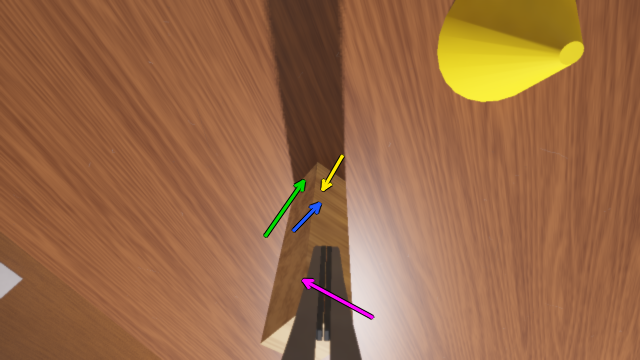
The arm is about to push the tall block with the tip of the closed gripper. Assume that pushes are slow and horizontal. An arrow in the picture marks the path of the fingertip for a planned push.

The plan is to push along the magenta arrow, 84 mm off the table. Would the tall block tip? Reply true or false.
true

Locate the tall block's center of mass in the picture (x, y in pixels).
[315, 240]
